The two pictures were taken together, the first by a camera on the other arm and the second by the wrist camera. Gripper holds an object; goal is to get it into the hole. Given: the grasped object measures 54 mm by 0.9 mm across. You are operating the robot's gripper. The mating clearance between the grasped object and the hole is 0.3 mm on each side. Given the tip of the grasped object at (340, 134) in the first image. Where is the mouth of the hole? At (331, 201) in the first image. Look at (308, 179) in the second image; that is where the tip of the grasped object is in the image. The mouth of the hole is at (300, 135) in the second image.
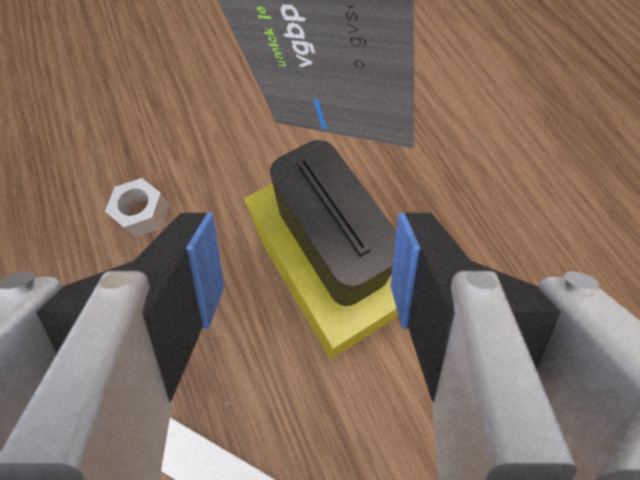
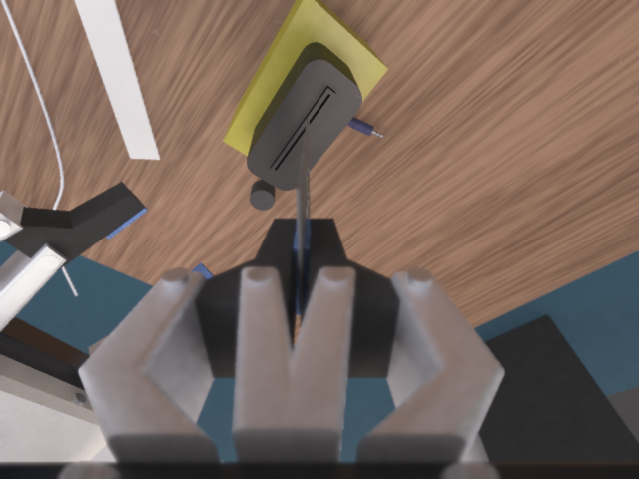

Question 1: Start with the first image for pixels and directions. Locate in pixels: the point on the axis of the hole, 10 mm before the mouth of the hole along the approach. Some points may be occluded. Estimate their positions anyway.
(332, 191)
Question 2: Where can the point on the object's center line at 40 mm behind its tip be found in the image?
(314, 36)
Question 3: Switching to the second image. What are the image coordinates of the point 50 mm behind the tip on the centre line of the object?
(305, 229)
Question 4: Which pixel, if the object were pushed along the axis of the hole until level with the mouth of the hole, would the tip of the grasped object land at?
(306, 136)
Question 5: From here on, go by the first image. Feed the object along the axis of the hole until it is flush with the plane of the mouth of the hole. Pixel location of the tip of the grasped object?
(336, 196)
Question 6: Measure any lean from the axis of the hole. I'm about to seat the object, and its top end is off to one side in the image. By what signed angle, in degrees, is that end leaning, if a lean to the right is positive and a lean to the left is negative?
-13°
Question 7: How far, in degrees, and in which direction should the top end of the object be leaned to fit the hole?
13° to the right
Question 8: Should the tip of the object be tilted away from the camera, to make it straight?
Yes
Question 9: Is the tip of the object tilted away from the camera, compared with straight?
No
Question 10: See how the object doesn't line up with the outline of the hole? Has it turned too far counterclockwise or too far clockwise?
counterclockwise
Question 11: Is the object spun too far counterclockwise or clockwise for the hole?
Counterclockwise
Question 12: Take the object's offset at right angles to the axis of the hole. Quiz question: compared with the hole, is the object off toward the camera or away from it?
Away from it
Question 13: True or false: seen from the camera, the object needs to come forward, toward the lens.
True
